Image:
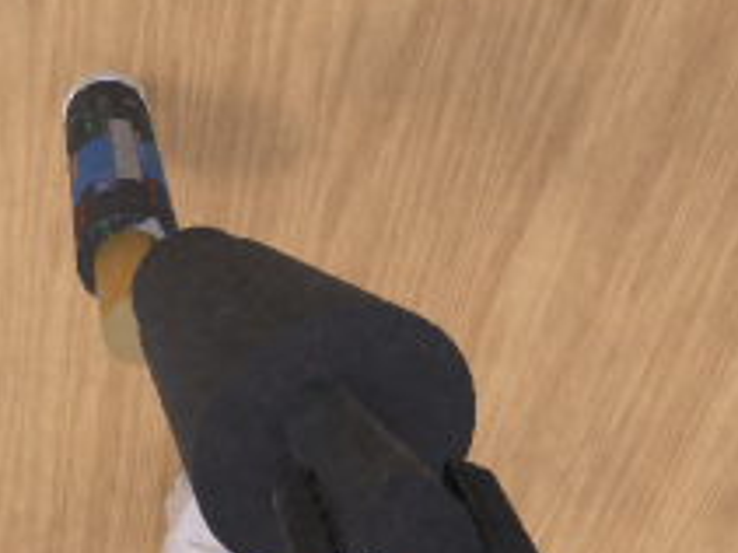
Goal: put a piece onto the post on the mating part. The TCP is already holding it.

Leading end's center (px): (192, 288)
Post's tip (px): (142, 330)
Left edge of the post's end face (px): (102, 339)
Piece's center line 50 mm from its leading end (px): (345, 454)
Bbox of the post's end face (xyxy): [101, 295, 183, 365]
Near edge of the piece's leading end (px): (179, 228)
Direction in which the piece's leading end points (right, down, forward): [-0.25, -0.40, 0.88]
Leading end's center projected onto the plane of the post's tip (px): (176, 223)
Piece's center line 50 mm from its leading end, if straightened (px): (253, 522)
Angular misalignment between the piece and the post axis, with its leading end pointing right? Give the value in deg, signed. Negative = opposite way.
-12
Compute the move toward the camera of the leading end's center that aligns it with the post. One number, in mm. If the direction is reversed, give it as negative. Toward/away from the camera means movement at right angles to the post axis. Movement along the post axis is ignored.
-19
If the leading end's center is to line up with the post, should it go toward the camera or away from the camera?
Away
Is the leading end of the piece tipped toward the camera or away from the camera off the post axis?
Away
